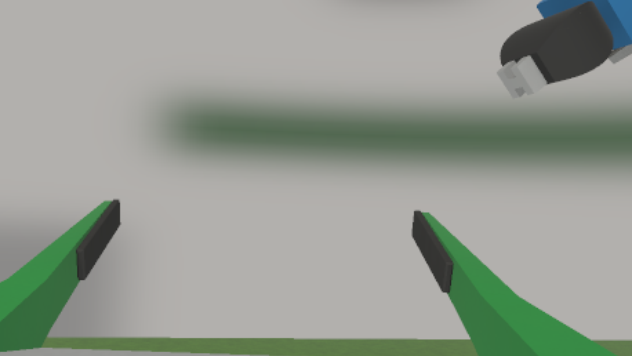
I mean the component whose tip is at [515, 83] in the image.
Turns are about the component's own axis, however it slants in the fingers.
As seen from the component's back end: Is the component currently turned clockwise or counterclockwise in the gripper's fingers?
Counterclockwise
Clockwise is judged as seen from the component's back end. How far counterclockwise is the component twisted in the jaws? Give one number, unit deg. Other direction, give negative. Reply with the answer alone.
16
